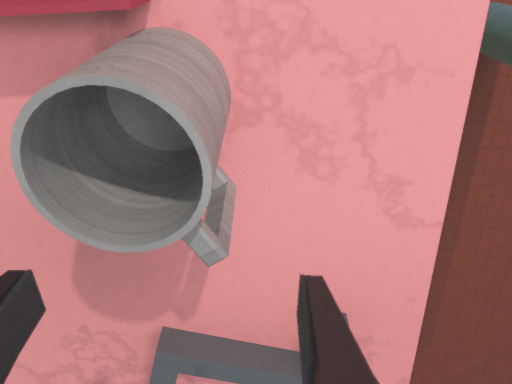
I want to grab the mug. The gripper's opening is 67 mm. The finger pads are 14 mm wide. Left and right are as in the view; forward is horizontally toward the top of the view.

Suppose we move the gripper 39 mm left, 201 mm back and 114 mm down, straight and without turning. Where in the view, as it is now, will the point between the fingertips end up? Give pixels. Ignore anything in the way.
[176, 379]

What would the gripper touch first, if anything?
Nothing

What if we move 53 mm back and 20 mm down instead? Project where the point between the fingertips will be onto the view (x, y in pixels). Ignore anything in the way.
[195, 360]
